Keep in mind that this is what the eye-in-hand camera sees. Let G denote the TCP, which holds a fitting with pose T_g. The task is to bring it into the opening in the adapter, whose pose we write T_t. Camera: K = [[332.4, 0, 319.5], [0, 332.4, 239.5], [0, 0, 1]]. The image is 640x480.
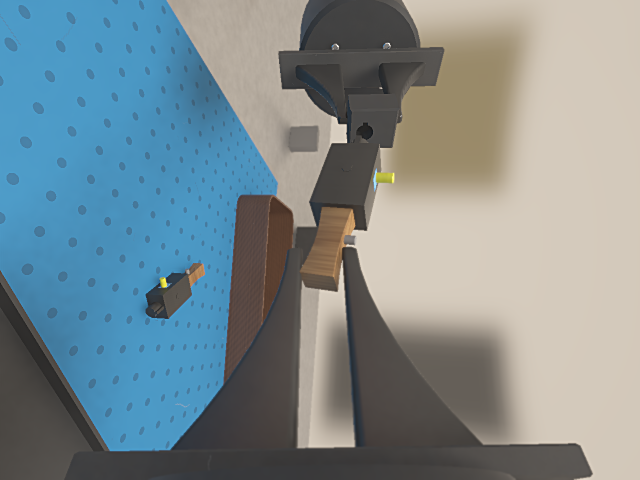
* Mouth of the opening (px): (364, 132)
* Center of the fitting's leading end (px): (360, 145)
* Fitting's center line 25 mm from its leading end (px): (349, 182)
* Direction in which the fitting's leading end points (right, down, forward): [0.26, -0.79, 0.56]
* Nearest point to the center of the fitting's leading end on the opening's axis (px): (369, 161)
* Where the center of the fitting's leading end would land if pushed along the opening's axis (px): (355, 117)
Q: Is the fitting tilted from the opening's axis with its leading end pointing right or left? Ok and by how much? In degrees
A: Right, 16.3°
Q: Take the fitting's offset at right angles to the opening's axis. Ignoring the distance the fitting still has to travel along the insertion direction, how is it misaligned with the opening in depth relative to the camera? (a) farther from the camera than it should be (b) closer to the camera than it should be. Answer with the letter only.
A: b
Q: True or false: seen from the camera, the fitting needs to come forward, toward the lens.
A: False
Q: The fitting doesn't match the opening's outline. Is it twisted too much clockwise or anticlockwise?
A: anticlockwise
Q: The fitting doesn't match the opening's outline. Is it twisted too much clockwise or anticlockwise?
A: anticlockwise
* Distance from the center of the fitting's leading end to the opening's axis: 10 mm
